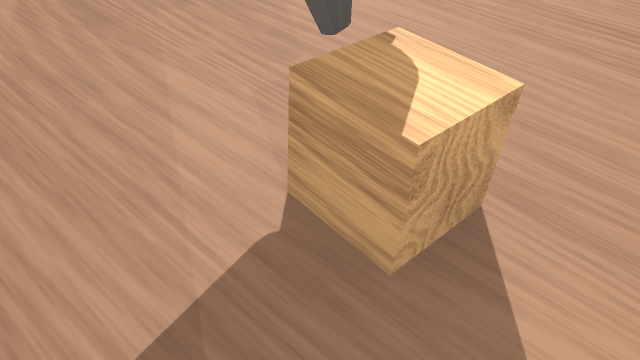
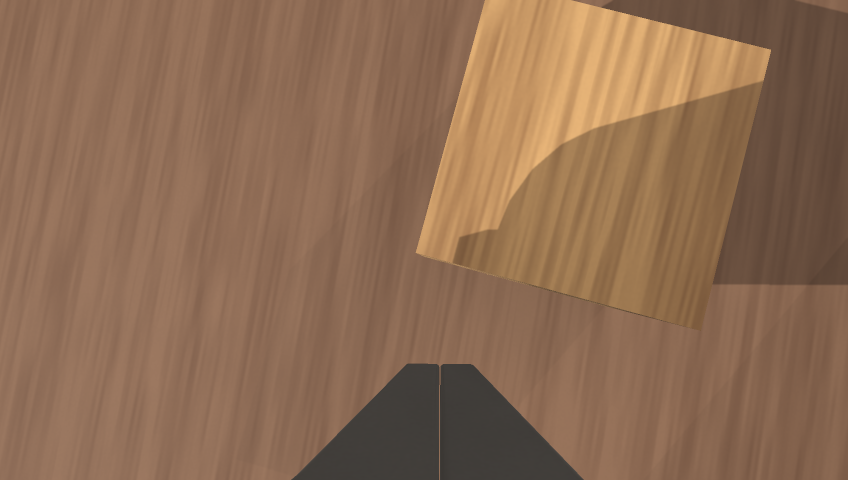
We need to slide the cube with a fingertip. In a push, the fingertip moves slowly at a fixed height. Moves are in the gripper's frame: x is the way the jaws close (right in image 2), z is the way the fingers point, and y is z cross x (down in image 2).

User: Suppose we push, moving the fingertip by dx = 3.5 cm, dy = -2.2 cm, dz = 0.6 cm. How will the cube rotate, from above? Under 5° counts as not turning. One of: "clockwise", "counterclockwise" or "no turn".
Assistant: counterclockwise

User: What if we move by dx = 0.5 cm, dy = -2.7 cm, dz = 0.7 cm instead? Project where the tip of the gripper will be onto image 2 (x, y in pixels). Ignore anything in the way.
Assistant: [466, 234]

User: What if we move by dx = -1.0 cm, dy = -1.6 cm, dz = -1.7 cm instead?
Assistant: [375, 339]

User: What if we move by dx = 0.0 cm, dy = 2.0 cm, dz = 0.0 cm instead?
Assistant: [439, 464]

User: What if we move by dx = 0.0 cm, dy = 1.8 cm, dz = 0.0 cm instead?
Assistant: [439, 453]

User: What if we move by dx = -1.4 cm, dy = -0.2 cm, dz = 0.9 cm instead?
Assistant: [373, 346]

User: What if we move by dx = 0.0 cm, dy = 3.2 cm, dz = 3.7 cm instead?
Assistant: [439, 411]
